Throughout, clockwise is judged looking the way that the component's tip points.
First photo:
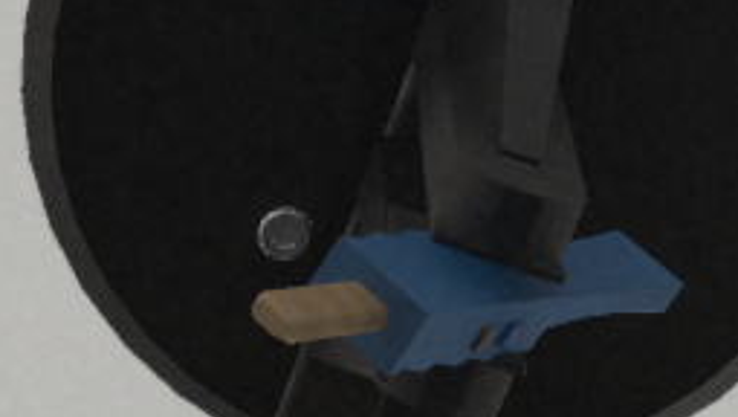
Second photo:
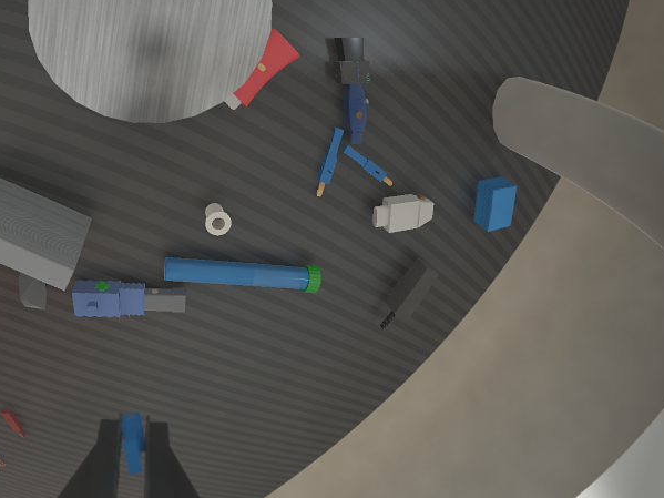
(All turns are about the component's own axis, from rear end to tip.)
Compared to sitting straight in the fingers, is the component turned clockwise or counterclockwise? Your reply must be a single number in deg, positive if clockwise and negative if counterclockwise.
-13
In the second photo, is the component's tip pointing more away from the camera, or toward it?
Away
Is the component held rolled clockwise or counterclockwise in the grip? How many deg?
Counterclockwise, 13°
